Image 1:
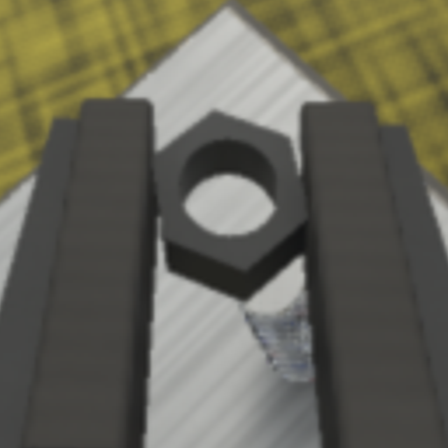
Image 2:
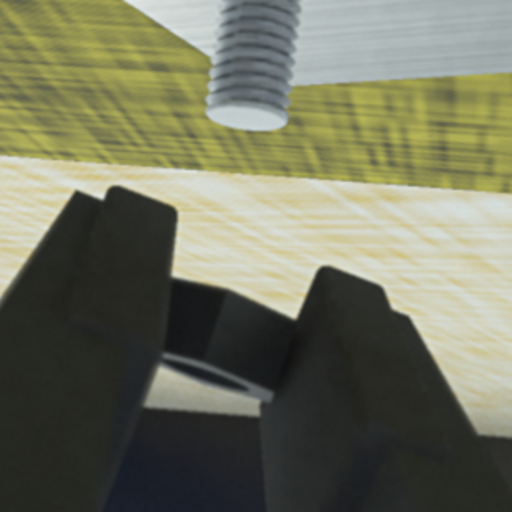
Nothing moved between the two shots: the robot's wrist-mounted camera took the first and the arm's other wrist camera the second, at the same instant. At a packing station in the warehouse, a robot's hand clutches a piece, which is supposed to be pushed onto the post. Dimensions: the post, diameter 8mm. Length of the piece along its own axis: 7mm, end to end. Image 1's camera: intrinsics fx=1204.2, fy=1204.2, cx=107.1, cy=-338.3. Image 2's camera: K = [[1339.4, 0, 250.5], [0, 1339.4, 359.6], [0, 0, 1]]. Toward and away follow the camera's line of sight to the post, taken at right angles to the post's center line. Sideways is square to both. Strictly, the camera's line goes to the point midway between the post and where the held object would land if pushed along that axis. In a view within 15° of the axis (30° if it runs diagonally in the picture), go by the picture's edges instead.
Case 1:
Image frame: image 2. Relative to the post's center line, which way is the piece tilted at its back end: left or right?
left

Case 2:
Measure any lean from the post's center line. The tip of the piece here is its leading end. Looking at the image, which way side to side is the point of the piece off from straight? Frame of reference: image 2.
Right

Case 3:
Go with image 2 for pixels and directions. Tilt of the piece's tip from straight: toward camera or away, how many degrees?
Away, 2°

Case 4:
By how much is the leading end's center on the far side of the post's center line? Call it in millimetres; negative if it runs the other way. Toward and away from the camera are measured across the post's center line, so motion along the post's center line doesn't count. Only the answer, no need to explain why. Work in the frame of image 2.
-2.7

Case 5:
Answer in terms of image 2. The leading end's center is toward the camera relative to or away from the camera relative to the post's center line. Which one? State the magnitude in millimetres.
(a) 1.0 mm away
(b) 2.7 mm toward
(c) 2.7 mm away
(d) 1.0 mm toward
b

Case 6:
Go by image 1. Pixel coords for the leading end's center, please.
(229, 221)

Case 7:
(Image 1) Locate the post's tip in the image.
(267, 276)

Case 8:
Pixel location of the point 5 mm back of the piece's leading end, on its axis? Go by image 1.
(228, 195)

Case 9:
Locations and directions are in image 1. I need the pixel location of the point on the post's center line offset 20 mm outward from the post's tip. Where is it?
(223, 181)

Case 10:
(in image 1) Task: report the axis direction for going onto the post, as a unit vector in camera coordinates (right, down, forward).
[0.28, 0.75, 0.60]

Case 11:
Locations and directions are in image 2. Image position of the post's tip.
(246, 118)

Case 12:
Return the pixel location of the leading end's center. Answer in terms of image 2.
(228, 303)

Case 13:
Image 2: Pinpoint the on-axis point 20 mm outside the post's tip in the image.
(221, 330)

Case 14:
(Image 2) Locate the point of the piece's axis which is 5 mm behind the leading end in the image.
(210, 355)

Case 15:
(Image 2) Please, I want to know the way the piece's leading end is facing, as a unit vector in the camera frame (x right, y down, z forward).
[0.32, -0.94, 0.15]

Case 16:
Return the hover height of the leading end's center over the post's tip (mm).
17.8 mm

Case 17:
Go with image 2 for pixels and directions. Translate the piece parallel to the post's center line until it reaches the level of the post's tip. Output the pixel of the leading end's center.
(251, 111)

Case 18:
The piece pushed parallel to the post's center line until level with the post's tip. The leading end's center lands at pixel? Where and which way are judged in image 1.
(268, 304)

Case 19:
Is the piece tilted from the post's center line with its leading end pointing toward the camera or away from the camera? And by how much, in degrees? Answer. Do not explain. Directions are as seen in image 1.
away, 5 deg

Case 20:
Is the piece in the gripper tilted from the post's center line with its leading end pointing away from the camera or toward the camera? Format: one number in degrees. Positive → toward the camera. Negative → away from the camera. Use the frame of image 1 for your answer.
-5

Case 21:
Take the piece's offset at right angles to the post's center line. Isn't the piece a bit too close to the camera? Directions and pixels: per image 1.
Yes

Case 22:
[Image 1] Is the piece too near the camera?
Yes
